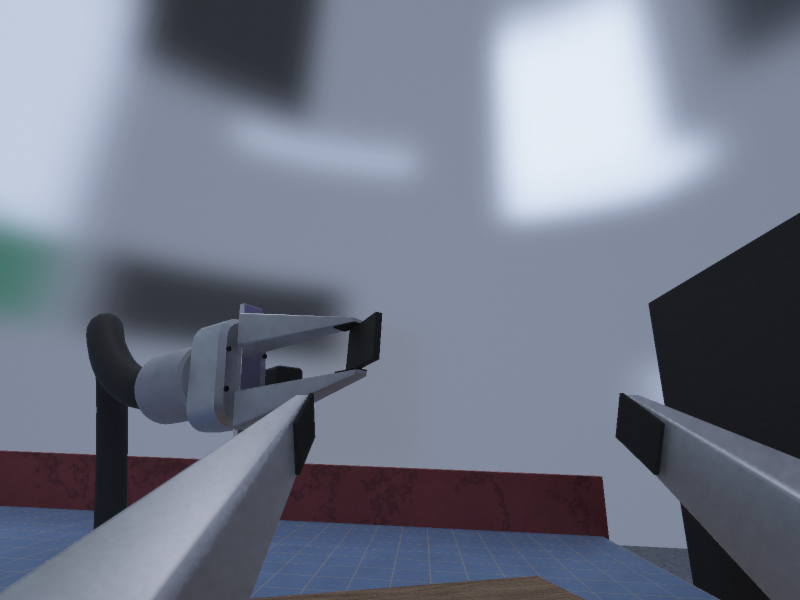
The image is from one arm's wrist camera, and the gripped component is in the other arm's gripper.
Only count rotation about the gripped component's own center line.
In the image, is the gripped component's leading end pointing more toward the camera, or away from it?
Toward
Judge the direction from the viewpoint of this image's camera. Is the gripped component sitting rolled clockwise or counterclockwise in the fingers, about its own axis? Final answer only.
Clockwise
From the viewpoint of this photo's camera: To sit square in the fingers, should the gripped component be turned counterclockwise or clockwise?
Counterclockwise
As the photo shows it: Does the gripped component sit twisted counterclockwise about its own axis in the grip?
No
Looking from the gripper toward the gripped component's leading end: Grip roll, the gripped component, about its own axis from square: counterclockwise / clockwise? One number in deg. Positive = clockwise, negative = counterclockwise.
-8
